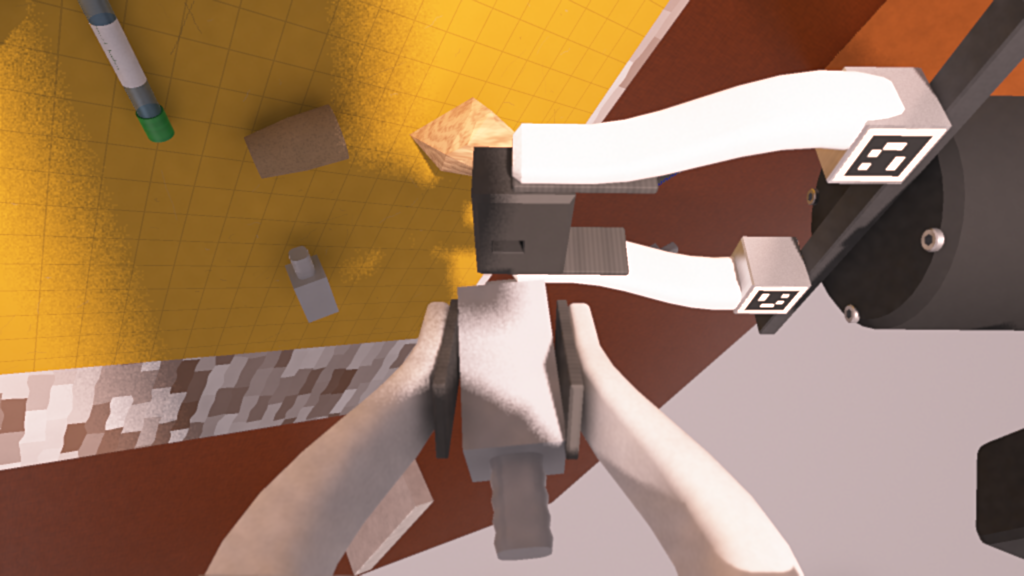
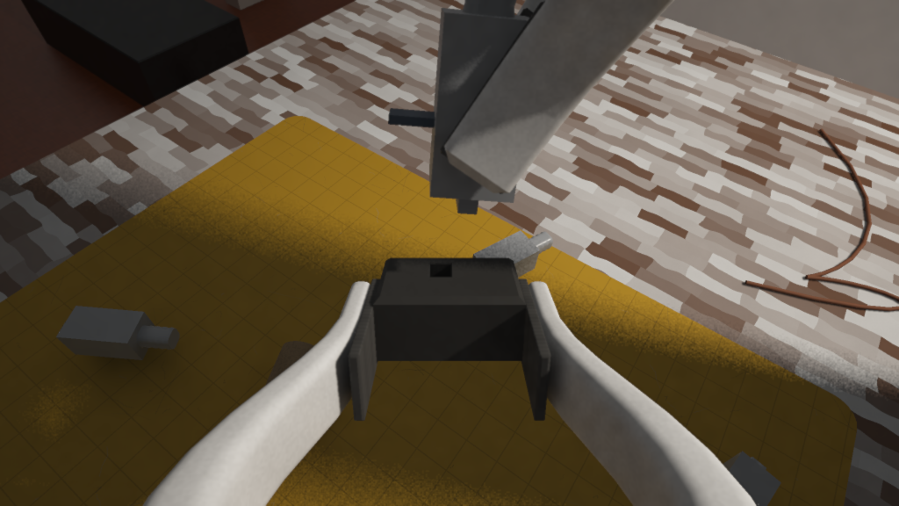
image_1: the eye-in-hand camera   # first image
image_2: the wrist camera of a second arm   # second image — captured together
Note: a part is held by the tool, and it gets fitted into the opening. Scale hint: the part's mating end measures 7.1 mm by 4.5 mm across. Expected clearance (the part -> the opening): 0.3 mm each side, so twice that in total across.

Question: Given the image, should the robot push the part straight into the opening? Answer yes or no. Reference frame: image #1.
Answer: No. Swing the part's tail end 5° left and 5° to the far side, pivoting on its tip. Twist it 3° clockwise, as seen from its tail end. Move the part 1.5 mm right and 6.2 mm to the far side. Then slide it straight in.
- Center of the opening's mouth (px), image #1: (508, 247)
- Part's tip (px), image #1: (501, 285)
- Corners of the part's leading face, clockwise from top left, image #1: (485, 281), (516, 278), (517, 290), (486, 292)
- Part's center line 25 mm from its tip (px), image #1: (509, 383)
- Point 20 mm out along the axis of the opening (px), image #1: (507, 316)
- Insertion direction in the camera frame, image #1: [0.01, -0.86, 0.51]
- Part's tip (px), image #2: (466, 208)
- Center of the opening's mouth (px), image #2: (440, 269)
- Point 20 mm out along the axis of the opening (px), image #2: (439, 190)
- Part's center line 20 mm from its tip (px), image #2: (475, 123)
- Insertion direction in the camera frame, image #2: [0.00, 0.92, 0.39]
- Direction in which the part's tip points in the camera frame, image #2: [-0.09, 0.88, 0.46]
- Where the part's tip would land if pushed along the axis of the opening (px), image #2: (465, 267)
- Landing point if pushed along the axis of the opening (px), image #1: (502, 232)
